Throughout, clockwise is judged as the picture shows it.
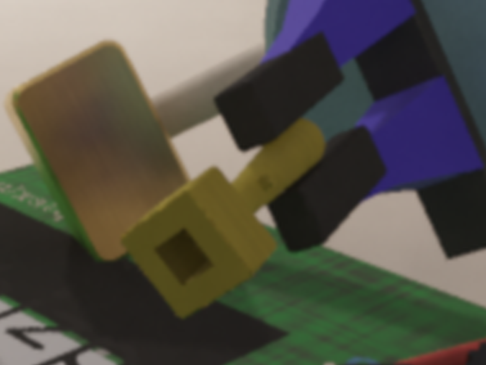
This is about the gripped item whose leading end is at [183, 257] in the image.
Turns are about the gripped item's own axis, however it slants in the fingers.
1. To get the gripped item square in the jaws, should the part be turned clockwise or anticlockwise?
clockwise
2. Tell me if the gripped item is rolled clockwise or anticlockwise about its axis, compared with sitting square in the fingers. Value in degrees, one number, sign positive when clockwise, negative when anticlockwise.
-12
